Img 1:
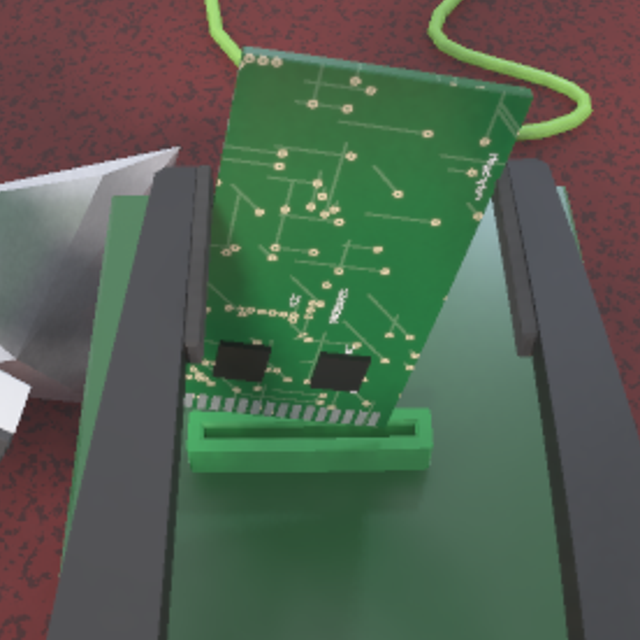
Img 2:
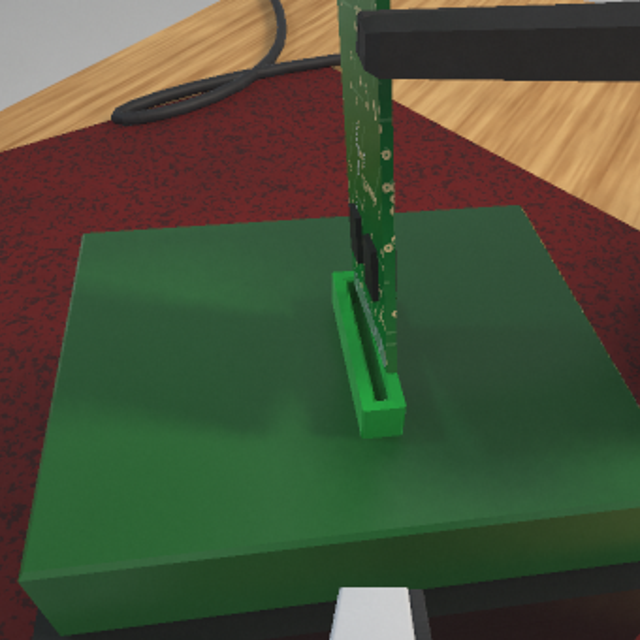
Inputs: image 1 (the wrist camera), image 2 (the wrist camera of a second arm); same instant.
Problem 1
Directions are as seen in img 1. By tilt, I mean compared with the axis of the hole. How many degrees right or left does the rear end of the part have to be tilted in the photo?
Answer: 12.2° left.

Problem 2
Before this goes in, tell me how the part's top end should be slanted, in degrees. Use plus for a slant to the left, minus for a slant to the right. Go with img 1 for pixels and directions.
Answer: +12.2°

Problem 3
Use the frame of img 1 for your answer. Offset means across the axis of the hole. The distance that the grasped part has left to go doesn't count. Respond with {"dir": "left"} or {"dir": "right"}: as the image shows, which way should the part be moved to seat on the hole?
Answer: {"dir": "right"}

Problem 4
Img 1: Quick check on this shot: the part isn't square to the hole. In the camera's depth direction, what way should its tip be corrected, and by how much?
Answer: Away from the camera, 2.7°
